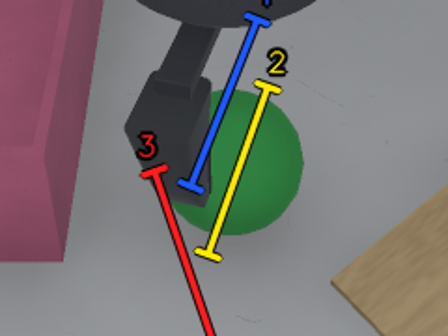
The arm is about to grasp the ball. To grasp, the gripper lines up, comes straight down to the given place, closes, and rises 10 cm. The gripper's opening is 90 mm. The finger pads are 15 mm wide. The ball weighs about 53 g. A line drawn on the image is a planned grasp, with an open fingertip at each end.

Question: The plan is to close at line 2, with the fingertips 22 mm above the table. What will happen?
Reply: It's held firmly, and lifts cleanly.
